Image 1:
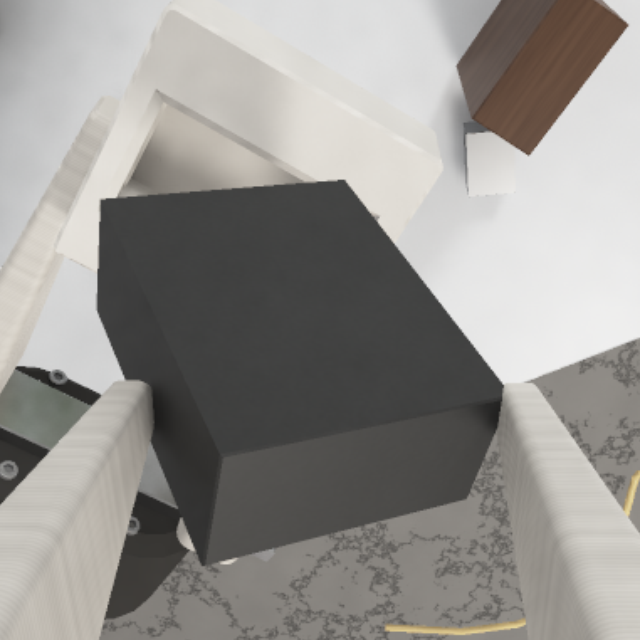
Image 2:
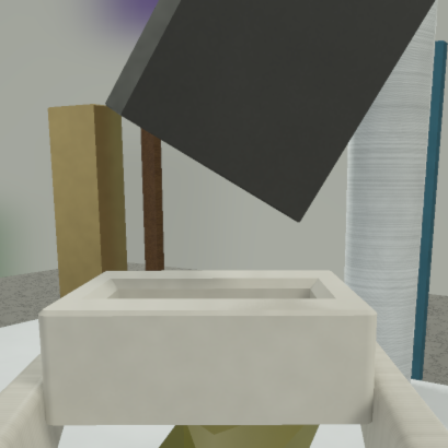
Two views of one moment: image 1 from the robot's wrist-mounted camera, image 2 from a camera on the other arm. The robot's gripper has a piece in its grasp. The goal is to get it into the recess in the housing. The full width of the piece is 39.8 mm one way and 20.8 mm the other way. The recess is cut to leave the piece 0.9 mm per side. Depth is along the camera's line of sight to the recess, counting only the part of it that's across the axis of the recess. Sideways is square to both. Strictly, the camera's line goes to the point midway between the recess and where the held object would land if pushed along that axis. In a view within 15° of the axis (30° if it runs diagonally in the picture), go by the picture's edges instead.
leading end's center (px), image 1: (221, 242)
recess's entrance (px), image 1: (237, 214)
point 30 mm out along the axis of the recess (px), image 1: (215, 283)
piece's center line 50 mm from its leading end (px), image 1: (353, 470)
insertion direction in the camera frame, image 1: [0.03, -0.49, 0.87]
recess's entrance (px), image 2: (211, 287)
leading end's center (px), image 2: (202, 164)
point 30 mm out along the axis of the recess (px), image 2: (209, 130)
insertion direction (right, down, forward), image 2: [0.00, 0.98, 0.21]
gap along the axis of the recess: 0.0240 m
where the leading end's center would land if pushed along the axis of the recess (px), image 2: (203, 284)
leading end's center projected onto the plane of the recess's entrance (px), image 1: (238, 192)
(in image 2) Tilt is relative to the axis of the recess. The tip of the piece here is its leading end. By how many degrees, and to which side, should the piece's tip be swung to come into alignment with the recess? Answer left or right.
30.8 degrees, right
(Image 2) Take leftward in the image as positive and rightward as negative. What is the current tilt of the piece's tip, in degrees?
30.8°
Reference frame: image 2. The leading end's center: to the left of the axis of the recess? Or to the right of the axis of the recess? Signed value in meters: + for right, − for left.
-0.0016
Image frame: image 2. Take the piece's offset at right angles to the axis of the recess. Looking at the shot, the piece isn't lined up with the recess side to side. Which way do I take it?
Right
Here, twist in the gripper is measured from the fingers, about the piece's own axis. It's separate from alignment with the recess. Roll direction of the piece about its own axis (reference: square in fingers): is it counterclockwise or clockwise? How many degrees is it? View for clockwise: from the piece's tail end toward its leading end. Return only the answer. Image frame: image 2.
clockwise, 13.1°
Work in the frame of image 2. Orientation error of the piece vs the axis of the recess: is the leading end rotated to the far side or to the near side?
far side
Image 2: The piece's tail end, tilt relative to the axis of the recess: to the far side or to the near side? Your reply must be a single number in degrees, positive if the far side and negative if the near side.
-2.6
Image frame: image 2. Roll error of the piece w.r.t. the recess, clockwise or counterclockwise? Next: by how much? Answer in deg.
counterclockwise, 21.7°
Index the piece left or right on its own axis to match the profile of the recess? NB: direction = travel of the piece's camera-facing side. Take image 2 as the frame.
left
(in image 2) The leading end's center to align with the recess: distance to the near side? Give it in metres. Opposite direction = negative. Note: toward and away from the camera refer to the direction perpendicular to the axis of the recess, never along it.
0.0041
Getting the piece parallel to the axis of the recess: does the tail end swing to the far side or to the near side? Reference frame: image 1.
near side
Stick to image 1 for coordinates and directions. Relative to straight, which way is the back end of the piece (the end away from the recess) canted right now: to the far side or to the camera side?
Far side
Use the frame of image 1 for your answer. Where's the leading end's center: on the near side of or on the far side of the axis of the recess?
near side
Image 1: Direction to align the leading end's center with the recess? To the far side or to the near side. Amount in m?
far side, 0.0043 m
